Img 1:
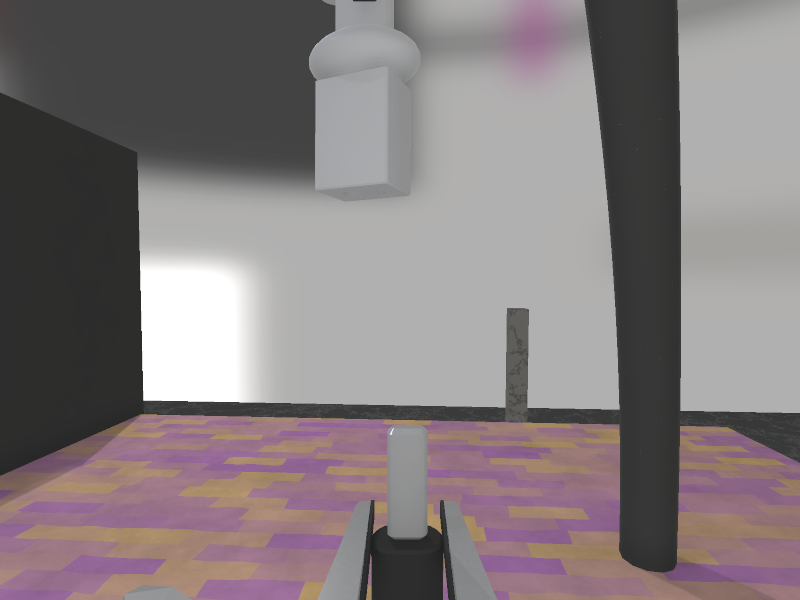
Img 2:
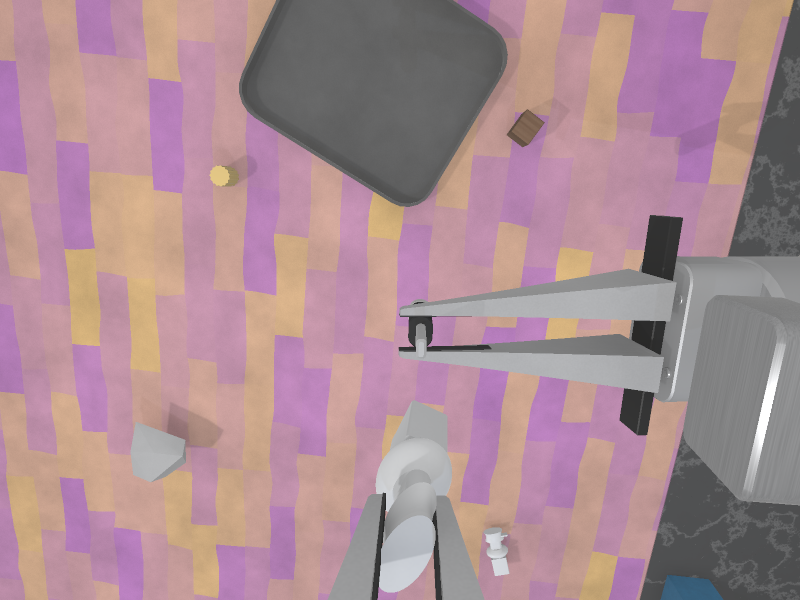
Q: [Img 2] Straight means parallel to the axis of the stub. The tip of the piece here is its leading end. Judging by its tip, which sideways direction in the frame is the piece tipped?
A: Right
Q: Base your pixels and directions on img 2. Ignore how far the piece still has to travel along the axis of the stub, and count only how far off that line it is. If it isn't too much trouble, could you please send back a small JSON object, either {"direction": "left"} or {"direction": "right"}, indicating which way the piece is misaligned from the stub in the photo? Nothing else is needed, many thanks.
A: {"direction": "left"}
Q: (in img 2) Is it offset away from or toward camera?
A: Away
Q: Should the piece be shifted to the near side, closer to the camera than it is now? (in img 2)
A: Yes
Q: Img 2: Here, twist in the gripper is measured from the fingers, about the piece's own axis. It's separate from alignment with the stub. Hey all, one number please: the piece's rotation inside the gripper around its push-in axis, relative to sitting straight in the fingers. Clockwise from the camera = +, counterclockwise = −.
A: 24°
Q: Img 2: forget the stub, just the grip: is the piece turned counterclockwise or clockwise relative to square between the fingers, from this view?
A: clockwise
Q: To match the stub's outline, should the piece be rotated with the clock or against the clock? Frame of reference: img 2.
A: against
